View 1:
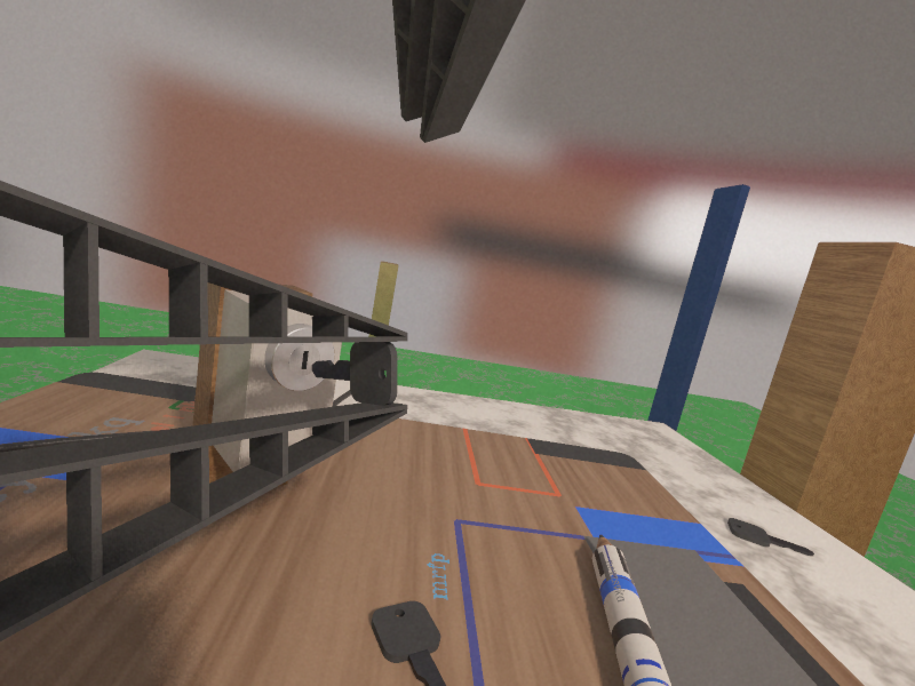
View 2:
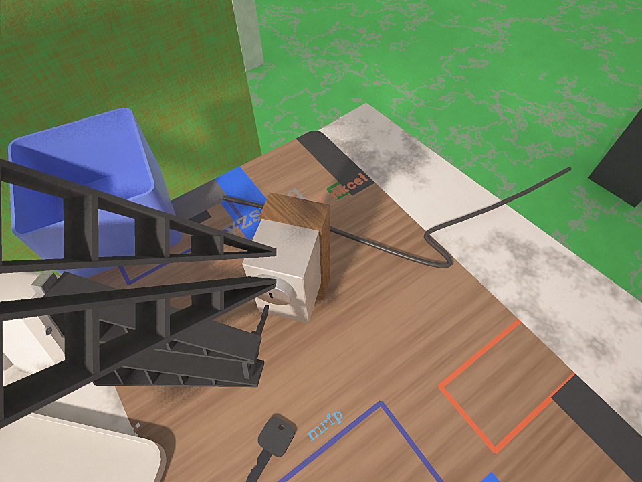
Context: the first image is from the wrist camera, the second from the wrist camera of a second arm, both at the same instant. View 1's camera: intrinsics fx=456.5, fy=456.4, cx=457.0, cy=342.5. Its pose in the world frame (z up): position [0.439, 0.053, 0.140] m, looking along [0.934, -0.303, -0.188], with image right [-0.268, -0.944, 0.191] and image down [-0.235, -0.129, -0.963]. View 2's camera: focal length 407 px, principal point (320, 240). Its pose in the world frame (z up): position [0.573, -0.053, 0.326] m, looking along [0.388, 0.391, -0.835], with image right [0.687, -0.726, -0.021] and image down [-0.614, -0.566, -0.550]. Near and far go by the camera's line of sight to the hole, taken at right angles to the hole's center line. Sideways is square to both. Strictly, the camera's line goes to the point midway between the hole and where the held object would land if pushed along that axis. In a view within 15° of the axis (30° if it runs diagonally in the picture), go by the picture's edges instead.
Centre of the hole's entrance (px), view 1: (304, 360)
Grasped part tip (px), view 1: (313, 367)
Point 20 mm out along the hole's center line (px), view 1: (328, 375)
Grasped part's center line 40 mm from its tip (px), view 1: (380, 372)
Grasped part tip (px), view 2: (267, 306)
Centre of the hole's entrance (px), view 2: (270, 295)
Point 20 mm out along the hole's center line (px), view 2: (260, 323)
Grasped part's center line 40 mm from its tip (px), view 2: (249, 360)
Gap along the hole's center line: 7.6 mm
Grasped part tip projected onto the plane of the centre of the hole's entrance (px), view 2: (271, 295)
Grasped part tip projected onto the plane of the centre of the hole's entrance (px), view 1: (305, 361)

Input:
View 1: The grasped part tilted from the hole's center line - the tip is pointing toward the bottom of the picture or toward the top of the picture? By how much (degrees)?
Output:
Down, 16 degrees

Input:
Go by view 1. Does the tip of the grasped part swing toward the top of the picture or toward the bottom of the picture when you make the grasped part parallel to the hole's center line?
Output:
Up
